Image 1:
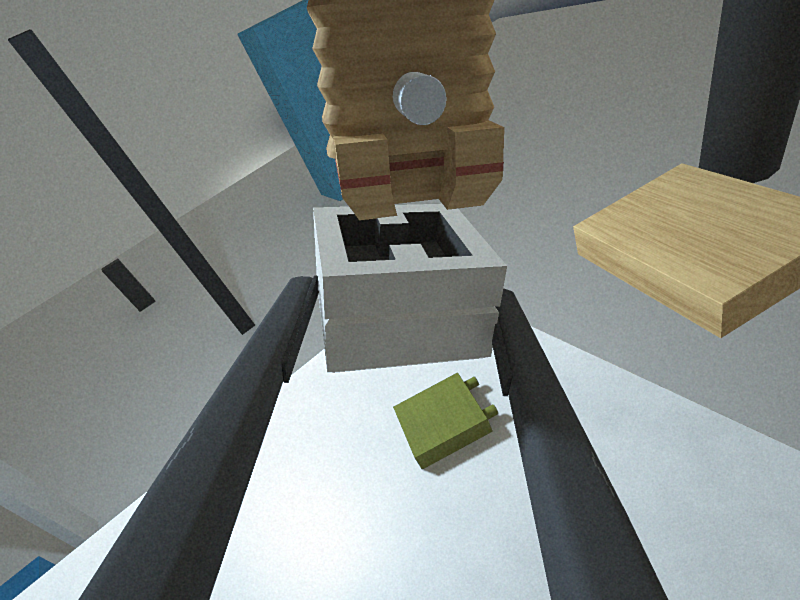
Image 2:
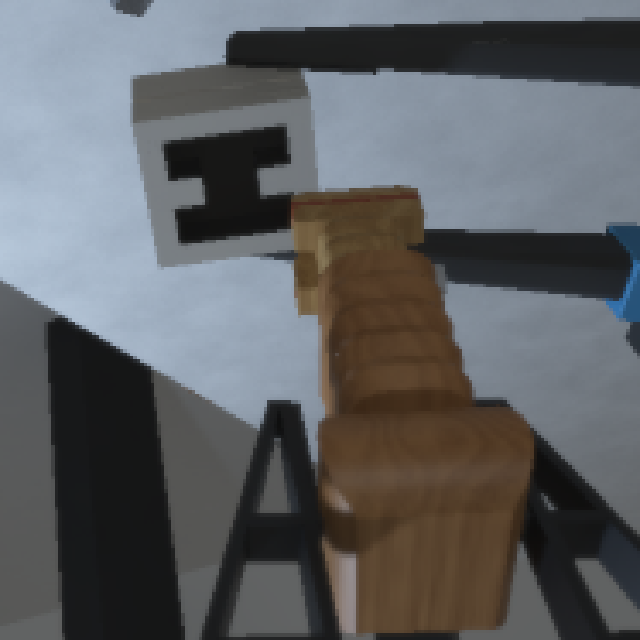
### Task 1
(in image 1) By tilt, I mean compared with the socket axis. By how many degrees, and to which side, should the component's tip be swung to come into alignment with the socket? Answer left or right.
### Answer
6.5 degrees, left
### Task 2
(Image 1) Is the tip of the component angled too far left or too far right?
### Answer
Too far right
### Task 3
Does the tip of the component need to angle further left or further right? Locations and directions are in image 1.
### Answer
Further left
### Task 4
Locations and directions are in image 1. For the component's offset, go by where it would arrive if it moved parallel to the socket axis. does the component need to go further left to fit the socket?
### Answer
yes
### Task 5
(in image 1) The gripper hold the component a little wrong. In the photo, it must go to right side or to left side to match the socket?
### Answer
Left side
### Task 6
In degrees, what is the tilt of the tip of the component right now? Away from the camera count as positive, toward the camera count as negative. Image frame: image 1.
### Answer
-1.7°
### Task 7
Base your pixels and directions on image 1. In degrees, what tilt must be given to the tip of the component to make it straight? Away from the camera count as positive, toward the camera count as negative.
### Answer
+1.7°
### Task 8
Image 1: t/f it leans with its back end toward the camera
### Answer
false
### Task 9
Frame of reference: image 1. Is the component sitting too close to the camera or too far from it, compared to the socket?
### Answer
Too close
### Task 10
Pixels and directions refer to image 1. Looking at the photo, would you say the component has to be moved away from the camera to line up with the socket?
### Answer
Yes
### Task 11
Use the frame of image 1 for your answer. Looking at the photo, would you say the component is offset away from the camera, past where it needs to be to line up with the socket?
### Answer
No
